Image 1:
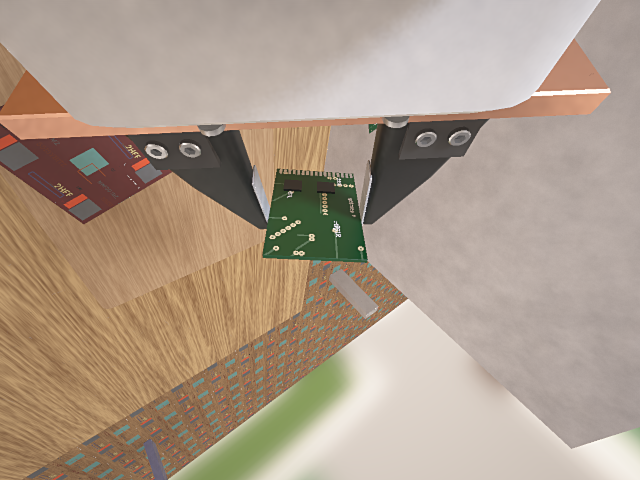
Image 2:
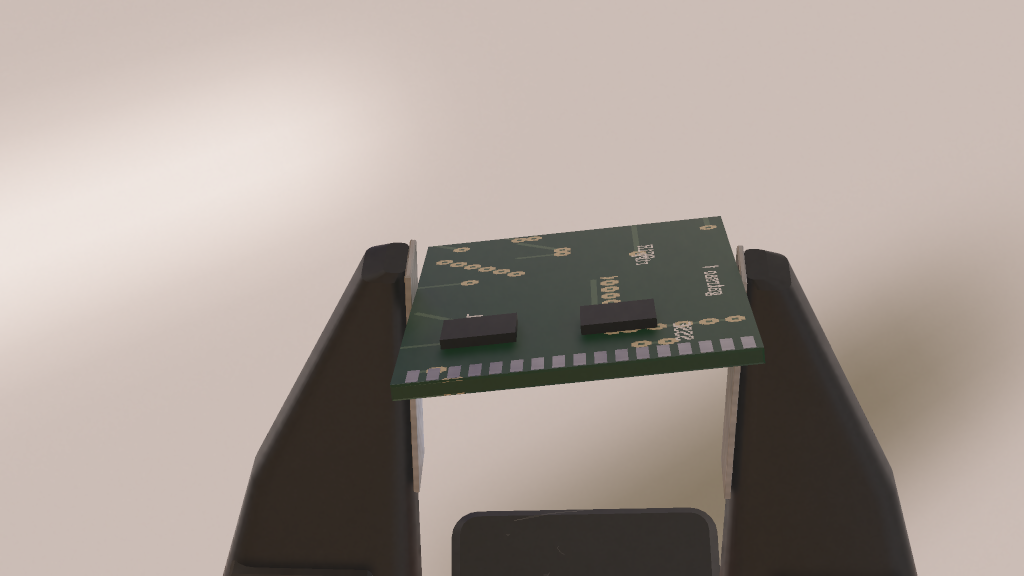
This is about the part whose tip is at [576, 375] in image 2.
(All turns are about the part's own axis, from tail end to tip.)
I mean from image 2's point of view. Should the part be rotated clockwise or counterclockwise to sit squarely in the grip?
clockwise
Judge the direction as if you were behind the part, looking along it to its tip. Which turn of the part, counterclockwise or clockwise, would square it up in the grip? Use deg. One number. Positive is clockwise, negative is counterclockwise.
-7
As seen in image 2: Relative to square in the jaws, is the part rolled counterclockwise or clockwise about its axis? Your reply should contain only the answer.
counterclockwise
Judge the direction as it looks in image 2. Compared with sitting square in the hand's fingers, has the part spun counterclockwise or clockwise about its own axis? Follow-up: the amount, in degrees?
counterclockwise, 7°
